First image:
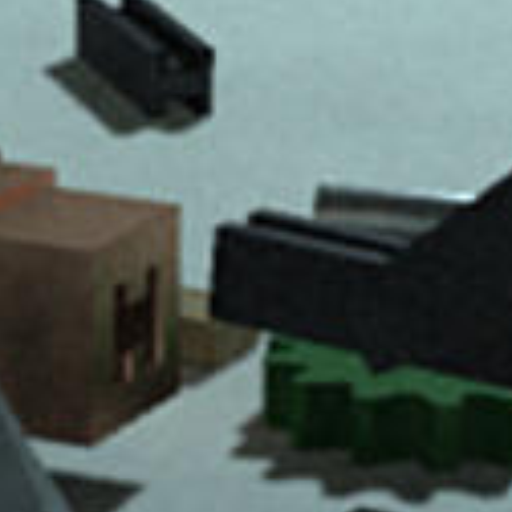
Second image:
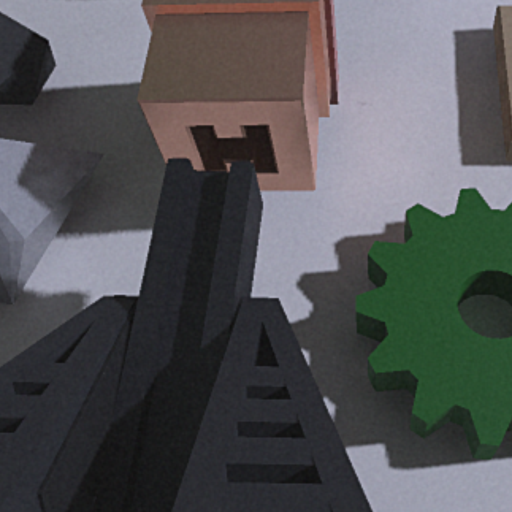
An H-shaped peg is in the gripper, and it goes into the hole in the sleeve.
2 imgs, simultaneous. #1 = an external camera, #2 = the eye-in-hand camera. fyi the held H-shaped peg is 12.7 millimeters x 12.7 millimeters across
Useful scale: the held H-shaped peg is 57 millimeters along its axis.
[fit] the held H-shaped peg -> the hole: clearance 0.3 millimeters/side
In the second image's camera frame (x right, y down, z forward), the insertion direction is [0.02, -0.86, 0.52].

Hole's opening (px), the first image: x=138, y=325
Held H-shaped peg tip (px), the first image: x=229, y=261
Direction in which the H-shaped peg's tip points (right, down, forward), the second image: [0.07, -0.89, 0.46]
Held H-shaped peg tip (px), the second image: x=218, y=178
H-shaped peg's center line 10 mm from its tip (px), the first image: x=297, y=277
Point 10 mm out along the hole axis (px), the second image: x=228, y=198
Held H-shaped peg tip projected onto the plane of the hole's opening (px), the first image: x=141, y=248

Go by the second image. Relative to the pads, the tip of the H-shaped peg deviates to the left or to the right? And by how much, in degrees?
3° right
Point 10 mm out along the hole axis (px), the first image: x=206, y=335

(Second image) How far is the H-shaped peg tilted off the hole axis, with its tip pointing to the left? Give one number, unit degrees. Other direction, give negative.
-2
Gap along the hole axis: 12.9 mm
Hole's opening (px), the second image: x=233, y=150
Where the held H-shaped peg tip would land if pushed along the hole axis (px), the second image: x=227, y=113

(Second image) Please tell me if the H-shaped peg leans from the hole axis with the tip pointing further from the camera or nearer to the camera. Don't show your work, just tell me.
Nearer

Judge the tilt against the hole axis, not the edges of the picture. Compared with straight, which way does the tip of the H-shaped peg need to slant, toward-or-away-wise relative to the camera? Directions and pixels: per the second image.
Away from the camera

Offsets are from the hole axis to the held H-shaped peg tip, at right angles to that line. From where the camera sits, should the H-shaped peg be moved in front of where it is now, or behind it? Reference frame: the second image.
behind

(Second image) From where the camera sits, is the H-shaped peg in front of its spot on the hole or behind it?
in front
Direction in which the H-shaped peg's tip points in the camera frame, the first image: [-0.91, -0.25, 0.33]
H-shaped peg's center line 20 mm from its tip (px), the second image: x=198, y=299
